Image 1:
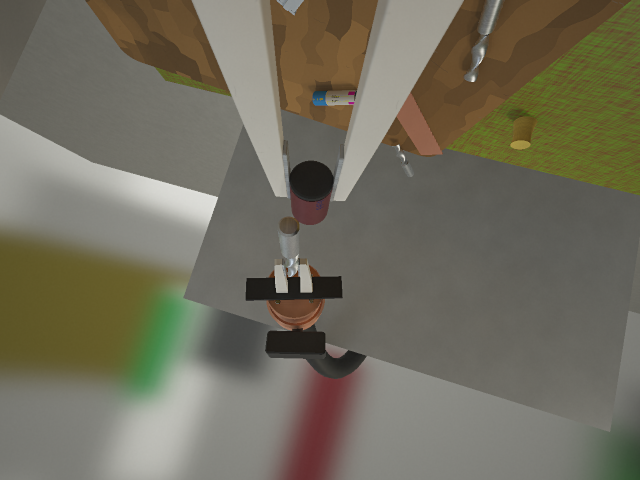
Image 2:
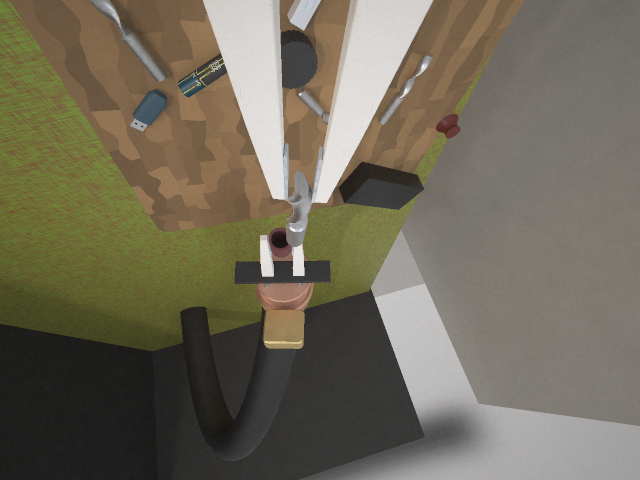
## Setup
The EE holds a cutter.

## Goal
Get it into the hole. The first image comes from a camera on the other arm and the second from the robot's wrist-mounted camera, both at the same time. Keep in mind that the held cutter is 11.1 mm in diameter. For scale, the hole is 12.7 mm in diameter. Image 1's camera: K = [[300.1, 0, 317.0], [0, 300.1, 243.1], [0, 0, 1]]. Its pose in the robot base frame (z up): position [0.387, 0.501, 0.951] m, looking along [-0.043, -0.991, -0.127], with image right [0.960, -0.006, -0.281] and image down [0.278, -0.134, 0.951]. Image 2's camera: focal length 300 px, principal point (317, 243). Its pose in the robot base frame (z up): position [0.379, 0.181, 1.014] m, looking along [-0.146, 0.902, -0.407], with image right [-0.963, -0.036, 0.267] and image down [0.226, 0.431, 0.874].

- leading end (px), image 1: (288, 225)
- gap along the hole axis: 14 mm
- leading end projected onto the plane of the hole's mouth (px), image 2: (294, 243)

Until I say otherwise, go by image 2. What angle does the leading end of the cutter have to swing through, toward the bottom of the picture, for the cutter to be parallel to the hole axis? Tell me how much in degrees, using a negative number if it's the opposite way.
0.5
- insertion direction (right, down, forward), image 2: [-0.09, 0.24, 0.97]
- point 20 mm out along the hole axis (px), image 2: (279, 230)
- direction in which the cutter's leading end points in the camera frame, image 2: [-0.10, 0.23, 0.97]
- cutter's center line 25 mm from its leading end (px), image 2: (296, 228)

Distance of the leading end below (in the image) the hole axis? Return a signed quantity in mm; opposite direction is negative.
3

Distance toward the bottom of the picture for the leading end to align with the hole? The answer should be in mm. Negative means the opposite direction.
-3
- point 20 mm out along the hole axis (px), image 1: (308, 225)
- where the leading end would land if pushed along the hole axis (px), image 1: (287, 214)

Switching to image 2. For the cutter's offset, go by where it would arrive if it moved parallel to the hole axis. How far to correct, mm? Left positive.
10 mm

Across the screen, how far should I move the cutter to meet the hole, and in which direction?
10 mm to the left
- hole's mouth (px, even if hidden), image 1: (309, 208)
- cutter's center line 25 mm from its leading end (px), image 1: (289, 243)
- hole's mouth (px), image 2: (280, 238)
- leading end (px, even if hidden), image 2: (295, 239)

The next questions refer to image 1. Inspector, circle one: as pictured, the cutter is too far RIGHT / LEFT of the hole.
Left

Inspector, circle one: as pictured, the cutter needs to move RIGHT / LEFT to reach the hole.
Right
